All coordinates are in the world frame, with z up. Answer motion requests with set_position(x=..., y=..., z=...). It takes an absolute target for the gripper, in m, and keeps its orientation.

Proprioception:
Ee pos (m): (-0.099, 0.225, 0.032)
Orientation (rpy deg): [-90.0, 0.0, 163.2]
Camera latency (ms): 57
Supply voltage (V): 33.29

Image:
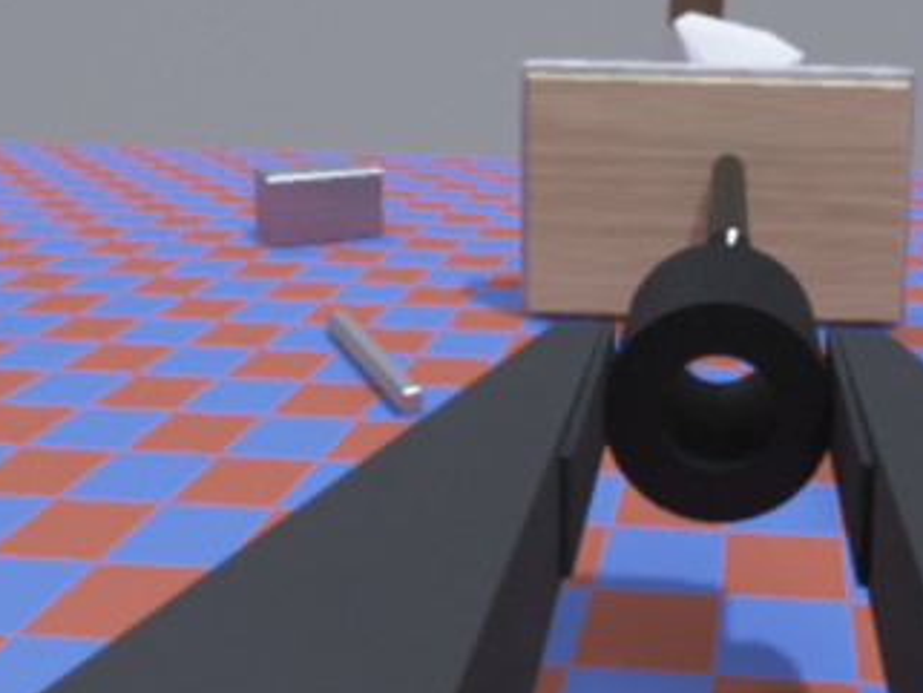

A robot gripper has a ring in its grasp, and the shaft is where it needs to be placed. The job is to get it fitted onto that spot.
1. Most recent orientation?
[-90.0, 0.0, 163.2]
